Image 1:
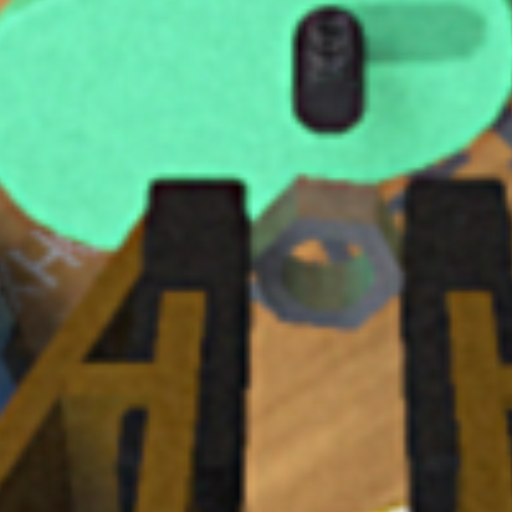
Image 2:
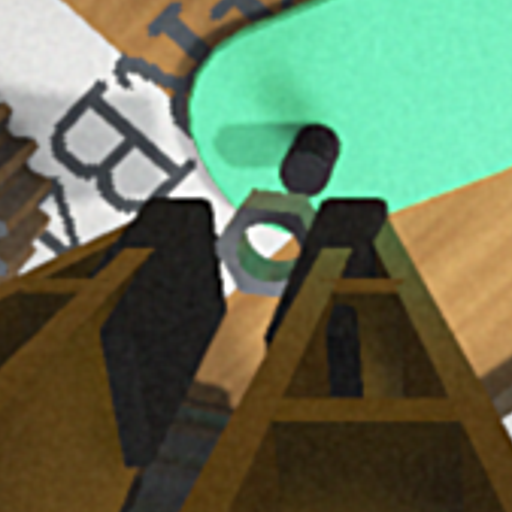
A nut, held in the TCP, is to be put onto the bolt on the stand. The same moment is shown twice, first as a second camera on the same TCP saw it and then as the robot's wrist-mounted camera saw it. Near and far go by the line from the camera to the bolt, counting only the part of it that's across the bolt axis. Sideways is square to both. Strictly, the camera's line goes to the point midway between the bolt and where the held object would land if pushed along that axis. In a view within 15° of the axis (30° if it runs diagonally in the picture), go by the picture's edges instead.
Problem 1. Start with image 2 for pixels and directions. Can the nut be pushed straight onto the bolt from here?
Yes. It's lined up and straight, so slide it straight on.

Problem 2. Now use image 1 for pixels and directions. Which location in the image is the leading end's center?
x=327, y=229

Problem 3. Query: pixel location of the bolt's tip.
x=328, y=107

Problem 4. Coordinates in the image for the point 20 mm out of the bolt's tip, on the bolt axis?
x=329, y=271

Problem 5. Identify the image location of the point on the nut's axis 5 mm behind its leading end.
x=326, y=274

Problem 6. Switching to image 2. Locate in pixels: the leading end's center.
x=278, y=232

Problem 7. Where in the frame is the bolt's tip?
x=303, y=176

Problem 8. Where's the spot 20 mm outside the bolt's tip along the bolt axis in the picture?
x=268, y=249

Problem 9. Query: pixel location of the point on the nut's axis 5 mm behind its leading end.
x=268, y=253

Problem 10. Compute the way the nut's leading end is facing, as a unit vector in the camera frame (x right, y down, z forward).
[0.00, -0.45, 0.89]

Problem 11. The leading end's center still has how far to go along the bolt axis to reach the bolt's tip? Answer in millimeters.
15.5 mm

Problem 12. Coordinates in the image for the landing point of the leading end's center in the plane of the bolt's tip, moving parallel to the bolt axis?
x=304, y=177

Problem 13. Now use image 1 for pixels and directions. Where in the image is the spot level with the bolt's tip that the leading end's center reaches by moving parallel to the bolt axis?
x=326, y=105

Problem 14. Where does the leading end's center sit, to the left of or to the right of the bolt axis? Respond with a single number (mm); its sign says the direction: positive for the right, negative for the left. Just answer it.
-0.1
